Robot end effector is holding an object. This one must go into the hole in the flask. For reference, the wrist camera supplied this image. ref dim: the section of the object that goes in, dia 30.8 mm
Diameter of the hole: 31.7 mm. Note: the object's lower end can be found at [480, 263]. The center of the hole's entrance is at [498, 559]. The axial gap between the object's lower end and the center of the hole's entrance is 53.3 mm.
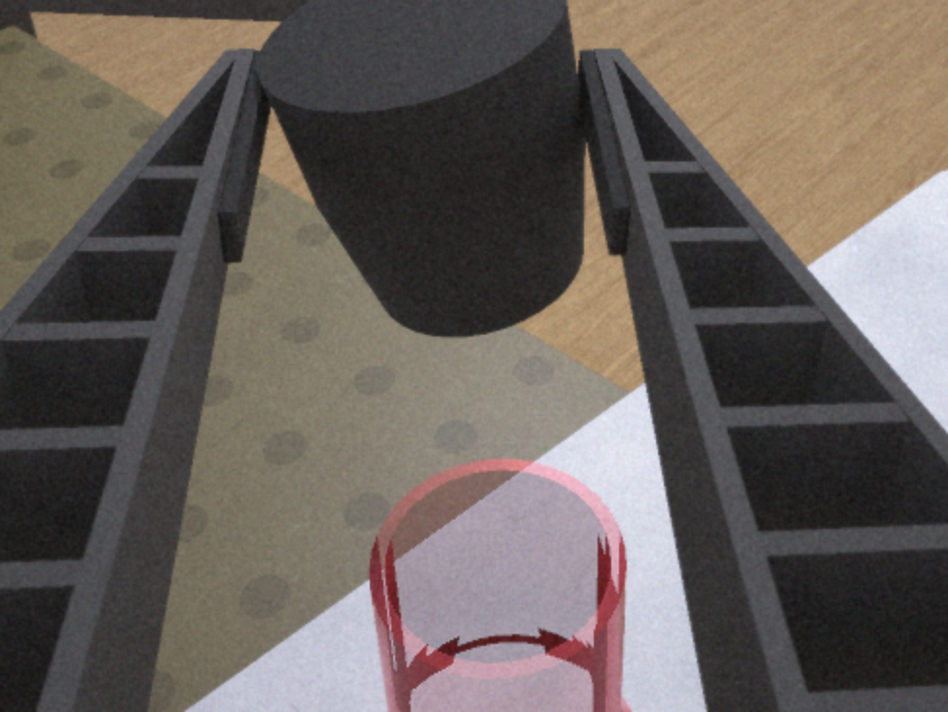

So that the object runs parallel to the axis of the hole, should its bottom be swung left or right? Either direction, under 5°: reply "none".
left
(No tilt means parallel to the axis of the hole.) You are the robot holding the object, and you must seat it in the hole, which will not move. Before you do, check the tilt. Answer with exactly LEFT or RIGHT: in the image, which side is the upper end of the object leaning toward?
LEFT
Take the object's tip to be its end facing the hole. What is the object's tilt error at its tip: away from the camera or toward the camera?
The tip is off by 2° toward the camera.
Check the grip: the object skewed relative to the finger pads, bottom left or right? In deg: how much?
right, 14°
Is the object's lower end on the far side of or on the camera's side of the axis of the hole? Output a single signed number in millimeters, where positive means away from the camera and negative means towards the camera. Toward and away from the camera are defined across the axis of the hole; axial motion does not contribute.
0.3
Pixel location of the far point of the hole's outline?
[493, 470]
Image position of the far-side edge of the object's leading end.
[478, 203]
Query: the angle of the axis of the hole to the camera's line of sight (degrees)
37°
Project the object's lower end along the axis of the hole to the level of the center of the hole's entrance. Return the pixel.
[495, 557]
